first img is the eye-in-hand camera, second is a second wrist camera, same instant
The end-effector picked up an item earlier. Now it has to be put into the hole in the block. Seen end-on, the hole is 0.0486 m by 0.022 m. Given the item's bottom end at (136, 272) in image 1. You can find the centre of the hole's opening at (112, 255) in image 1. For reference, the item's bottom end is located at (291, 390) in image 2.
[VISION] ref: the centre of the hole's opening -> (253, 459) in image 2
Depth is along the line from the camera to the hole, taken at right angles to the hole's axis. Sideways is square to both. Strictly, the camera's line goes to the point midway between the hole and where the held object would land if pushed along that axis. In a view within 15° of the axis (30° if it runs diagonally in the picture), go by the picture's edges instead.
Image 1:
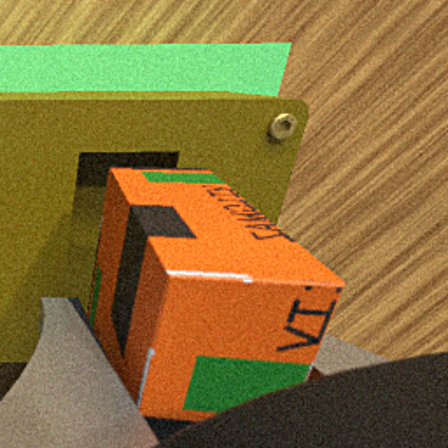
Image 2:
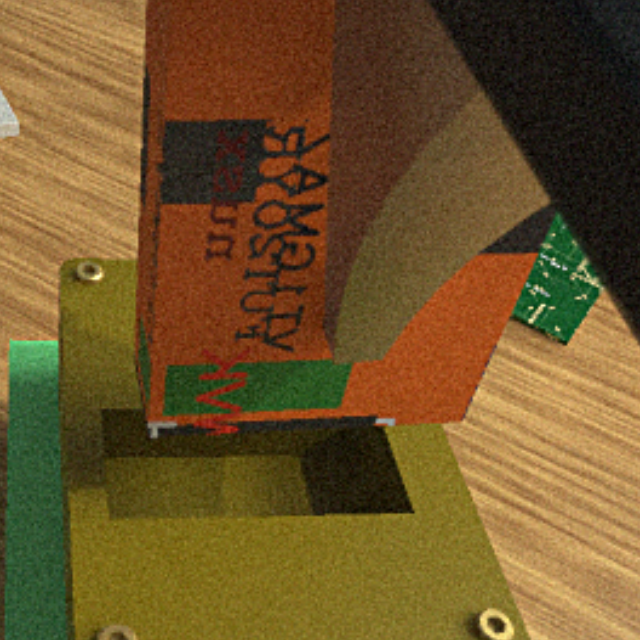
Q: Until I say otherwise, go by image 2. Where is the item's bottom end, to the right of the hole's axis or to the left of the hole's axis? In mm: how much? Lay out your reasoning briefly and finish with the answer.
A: Leading end at (291, 390), hole at (253, 459)
Gap along the axis ≈ 16.4 mm
Pushed straight in, it lands at (265, 459)
Its miss has a component of 10.7 px right
Scale that way ≈ 6.2 px/mm
Offset = 10.7 / 6.2 = 1.7 mm
Answer: Right, 1.7 mm
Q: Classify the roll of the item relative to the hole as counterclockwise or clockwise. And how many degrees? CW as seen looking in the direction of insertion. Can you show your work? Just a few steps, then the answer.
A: Across its leading end, its midline runs from (140, 397) to (437, 384)
Matched to the hole, that would run from (140, 396) to (437, 385)
So it's rolled about 1° counterclockwise
Answer: Counterclockwise, 1 deg
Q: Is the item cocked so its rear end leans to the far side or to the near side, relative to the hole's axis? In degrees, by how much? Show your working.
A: If it were straight, the item would be seen about 46° from end-on
It's seen about 53° from end-on
Its rear end leans 53 - 46 = 7° to the far side, so its leading end points to the near side
Answer: Far side, 7 deg
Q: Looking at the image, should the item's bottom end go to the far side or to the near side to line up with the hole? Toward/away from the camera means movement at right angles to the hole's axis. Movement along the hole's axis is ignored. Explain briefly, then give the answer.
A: Image 2: leading end at (291, 390), hole at (253, 459)
Image 1: leading end at (136, 272), hole at (112, 255)
Let g be the gap along the axis, d the offset away from image 2's camera, and s the offset to the right in image 2
s ≈ 1.7 mm
In image 2 it looks 11.2 mm out along the axis: 0.64 g + 0.76 d - 0.01 s = 11.2
In image 1 it looks 5.9 mm out along the axis: 0.44 g - 0.85 d - 0.28 s = 5.9
Solving: g = 16.4 mm, d = 1.0 mm
Answer: Near side
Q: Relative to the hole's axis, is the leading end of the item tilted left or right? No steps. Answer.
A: Right
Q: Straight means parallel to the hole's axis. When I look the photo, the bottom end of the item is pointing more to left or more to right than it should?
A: right
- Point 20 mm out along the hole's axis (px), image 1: (141, 287)
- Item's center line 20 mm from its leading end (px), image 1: (155, 316)
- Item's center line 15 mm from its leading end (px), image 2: (312, 299)
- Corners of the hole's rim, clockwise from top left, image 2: (100, 408), (377, 407), (414, 513), (109, 519)
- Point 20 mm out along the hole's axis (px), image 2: (285, 373)
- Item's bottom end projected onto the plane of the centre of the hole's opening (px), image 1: (113, 248)
